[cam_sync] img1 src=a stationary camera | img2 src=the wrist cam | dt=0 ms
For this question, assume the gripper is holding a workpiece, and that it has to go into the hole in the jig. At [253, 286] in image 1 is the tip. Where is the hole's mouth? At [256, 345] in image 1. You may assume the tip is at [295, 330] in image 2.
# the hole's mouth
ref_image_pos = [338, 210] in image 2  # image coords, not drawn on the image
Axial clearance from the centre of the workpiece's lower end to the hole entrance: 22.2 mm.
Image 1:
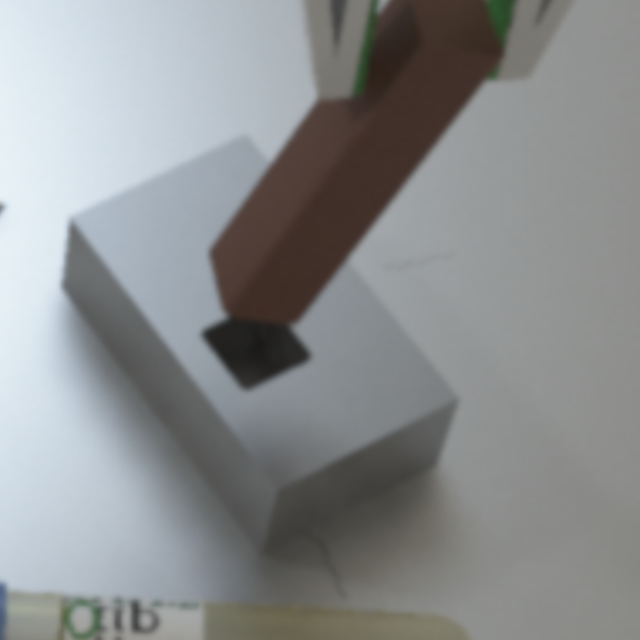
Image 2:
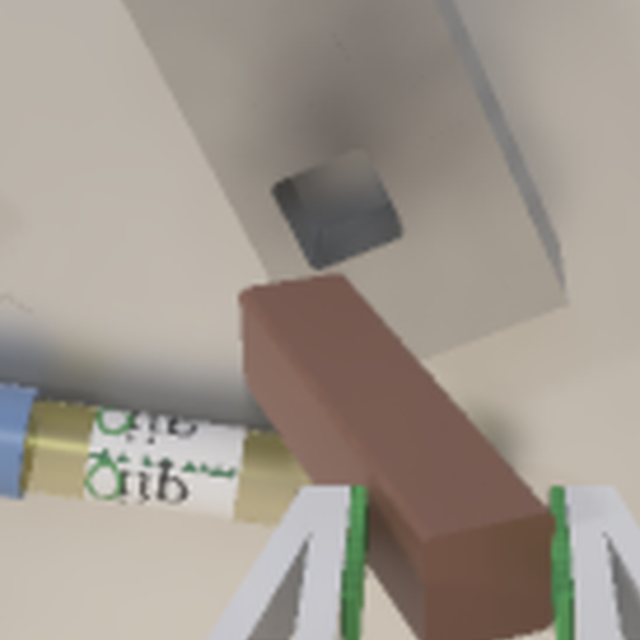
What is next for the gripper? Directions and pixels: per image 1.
Swing the workpiece's back end 19 degrees left and 10 degrees closer to the camera, pivoting on its tip. Twist it 23 degrees counterclockwise, as seen from its back end. Shift the workpiece 2.3 mm right and 6.0 mm farther from the camera. Then guide it straight in.
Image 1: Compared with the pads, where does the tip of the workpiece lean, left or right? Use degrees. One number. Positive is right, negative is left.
-22
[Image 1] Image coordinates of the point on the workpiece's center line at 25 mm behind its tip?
[336, 175]
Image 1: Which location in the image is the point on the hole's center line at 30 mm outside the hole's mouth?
[283, 224]
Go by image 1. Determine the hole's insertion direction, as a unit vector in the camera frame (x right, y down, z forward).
[-0.01, 0.48, 0.87]
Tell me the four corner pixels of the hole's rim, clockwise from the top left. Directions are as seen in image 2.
[268, 185], [364, 146], [407, 235], [313, 273]
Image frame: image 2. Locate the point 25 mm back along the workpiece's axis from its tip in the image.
[369, 427]
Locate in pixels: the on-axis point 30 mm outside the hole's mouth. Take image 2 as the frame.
[328, 323]
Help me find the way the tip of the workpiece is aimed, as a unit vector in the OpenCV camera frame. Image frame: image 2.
[-0.37, -0.44, 0.82]
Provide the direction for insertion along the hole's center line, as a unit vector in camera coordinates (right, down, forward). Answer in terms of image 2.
[-0.02, -0.51, 0.86]
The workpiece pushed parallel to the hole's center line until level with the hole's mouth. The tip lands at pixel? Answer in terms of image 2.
[305, 247]
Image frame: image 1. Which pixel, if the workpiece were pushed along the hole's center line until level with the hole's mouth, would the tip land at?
[234, 374]
